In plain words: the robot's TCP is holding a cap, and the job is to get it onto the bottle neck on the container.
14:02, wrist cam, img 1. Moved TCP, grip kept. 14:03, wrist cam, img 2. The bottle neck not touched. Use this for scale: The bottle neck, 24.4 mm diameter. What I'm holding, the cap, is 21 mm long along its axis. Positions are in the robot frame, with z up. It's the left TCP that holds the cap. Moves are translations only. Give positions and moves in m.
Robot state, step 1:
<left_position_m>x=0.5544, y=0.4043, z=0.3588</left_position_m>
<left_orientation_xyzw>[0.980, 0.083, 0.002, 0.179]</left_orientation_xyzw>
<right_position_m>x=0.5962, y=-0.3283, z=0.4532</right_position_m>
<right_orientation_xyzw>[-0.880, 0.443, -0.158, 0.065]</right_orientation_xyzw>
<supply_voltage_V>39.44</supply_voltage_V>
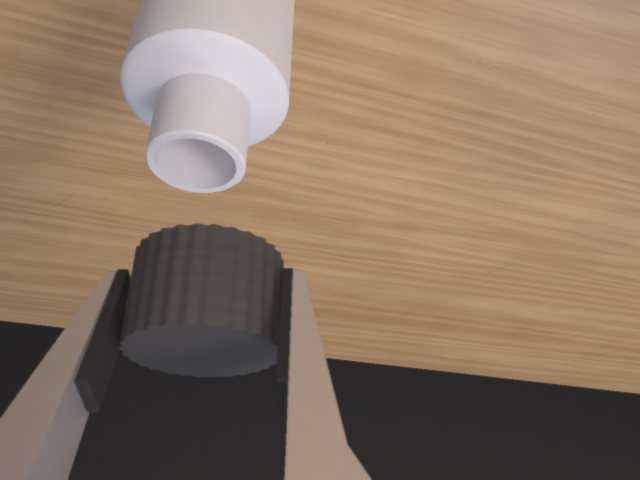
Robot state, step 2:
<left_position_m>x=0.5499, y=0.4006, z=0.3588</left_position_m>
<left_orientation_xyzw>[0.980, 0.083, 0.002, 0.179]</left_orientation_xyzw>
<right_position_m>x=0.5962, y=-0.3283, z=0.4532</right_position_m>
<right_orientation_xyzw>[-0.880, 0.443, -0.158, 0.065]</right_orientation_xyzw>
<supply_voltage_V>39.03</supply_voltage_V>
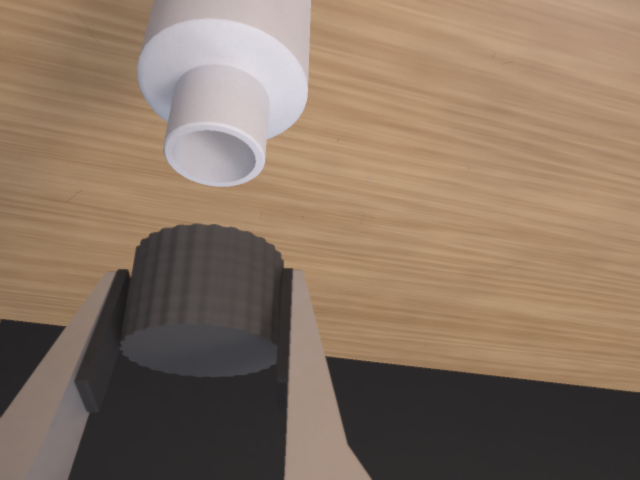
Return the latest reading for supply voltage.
39.03 V
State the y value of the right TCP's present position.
-0.3283 m
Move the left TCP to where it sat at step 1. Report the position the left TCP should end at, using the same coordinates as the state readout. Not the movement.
x=0.5544, y=0.4043, z=0.3588
